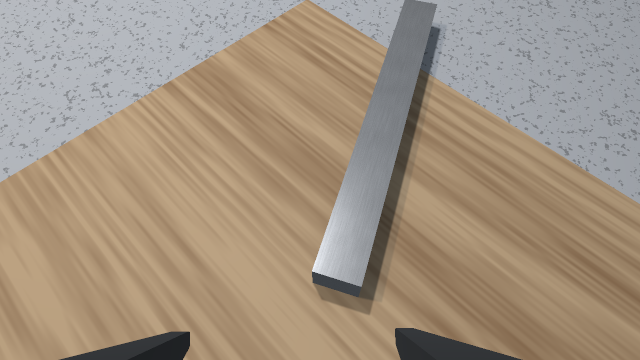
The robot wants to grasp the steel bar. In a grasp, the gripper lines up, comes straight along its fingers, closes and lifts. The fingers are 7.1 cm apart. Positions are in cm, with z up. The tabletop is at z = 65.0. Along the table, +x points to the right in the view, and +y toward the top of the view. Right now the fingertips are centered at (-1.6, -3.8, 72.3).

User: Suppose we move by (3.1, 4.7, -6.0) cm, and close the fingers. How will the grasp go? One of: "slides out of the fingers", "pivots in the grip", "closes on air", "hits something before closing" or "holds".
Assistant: pivots in the grip

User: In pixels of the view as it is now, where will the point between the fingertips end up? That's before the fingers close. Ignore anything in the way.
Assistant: (360, 263)

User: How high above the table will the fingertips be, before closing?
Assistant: 1.3 cm
